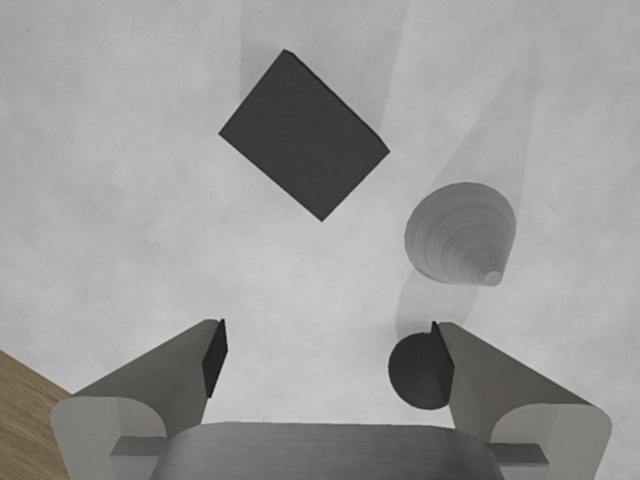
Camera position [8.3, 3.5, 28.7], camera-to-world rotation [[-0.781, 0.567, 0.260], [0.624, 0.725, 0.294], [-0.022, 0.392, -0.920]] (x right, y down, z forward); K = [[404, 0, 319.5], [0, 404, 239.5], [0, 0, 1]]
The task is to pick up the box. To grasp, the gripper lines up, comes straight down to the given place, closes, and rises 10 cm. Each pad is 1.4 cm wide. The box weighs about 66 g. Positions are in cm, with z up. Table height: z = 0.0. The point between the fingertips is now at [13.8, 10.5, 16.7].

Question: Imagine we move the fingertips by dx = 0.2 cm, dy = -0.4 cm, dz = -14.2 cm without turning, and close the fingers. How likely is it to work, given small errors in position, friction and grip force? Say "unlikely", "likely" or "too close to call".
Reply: unlikely

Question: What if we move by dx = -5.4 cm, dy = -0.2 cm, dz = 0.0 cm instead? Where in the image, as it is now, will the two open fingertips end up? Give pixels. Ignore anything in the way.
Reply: [341, 247] and [567, 249]

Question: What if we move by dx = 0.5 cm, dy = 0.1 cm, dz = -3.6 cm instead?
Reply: [238, 292] and [402, 293]

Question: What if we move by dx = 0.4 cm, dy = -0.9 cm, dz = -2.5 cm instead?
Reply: [219, 289] and [396, 291]
